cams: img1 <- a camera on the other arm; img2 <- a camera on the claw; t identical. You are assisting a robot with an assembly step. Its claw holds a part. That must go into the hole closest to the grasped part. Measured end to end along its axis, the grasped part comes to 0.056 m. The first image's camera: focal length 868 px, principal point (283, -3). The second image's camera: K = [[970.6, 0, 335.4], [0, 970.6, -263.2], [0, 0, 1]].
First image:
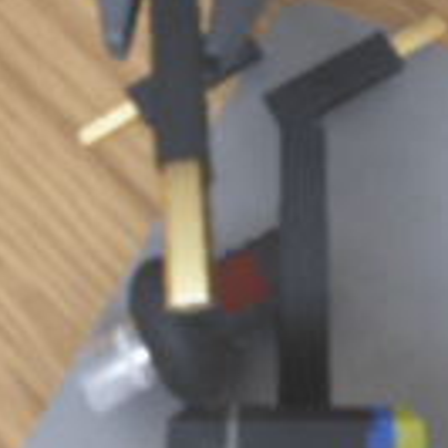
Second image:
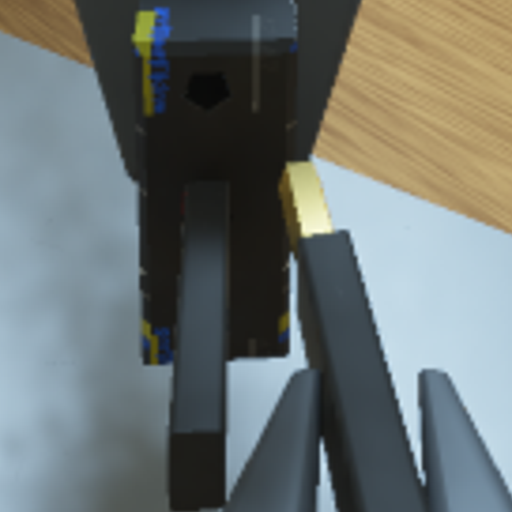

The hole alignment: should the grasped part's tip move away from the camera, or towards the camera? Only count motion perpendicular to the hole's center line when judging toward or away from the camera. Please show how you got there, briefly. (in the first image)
The first image: leading end at (191, 305), hole at (306, 413)
The second image: leading end at (299, 176), hole at (207, 91)
Let g be the gap along the axis, d the offset away from the first image's camera, and s the offset to the right in the first image
s ≈ -12.7 mm
In the first image it looks 11.2 mm out along the axis: 0.99 g - 0.12 d - 0.01 s = 11.2
In the second image it looks 11.0 mm out along the axis: 0.6 g + 0.8 d + 0.08 s = 11.0
Solving: g = 11.9 mm, d = 6.1 mm
Answer: Towards
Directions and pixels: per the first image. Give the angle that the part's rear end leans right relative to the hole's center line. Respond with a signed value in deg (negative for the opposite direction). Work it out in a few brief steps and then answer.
Leading end at (191, 305)
30 mm back along its center line: (179, 76)
If it were straight, that would be at (205, 74)
The difference has a component of 26.1 px left
At about 7.47 px/mm, that's 26.1 / 7.47 = 3.5 mm
Its rear end leans asin(3.5 / 30) = 7° that way, so its leading end points right
Answer: -7
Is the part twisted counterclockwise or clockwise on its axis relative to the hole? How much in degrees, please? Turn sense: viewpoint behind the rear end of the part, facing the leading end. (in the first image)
Counterclockwise, 1 degree
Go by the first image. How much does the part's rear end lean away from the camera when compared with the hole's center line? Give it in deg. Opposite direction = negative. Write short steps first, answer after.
Leading end at (191, 305)
30 mm back along its center line: (179, 76)
If it were straight, that would be at (205, 74)
The difference has a component of 1.1 px away from the camera
At about 3.45 px/mm, that's 1.1 / 3.45 = 0.3 mm
Its rear end leans asin(0.3 / 30) = 1° that way, so its leading end points towards the camera
Answer: 1
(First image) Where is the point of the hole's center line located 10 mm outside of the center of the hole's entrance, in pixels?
(305, 312)
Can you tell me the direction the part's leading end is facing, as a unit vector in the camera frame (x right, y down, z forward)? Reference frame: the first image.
[0.11, 0.84, -0.54]
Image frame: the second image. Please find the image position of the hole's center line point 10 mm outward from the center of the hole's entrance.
(205, 137)
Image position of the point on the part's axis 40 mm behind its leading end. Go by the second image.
(368, 459)
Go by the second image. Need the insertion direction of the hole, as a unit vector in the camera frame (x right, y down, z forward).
[-0.09, -0.29, 0.95]
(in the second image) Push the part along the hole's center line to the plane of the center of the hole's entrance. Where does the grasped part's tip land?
(295, 119)
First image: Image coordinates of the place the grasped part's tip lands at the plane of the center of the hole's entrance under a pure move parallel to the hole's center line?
(184, 419)
